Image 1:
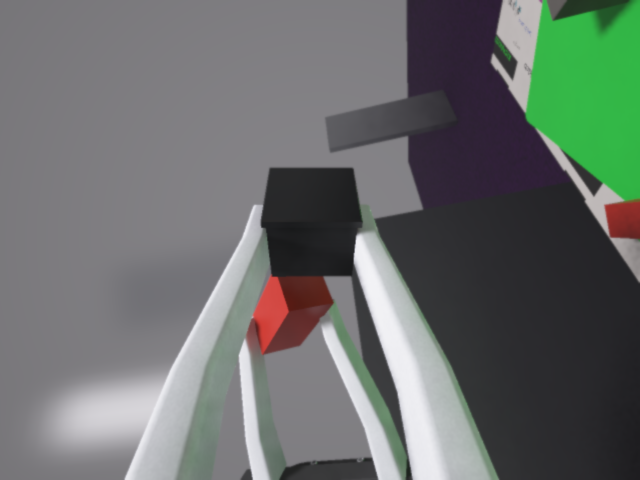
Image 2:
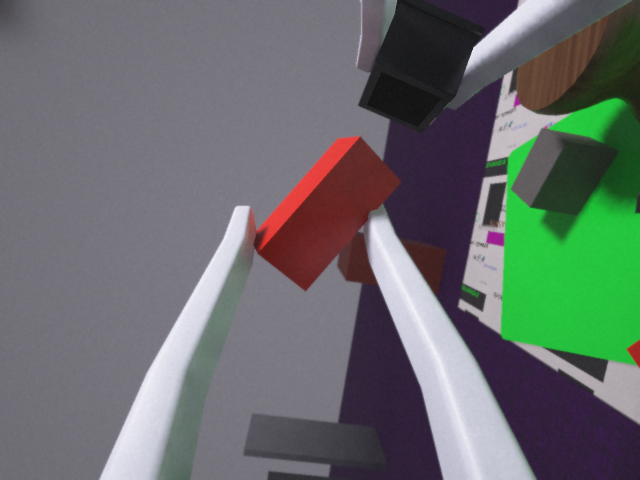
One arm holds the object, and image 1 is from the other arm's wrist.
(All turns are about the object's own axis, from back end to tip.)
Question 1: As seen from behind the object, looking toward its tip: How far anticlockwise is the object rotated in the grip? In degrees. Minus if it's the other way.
-21
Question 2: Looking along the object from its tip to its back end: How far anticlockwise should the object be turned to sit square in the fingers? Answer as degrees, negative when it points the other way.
-21
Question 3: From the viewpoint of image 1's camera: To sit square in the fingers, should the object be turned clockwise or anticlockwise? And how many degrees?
Clockwise, 21°
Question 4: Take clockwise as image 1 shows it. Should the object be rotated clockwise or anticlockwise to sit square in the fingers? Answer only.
Clockwise
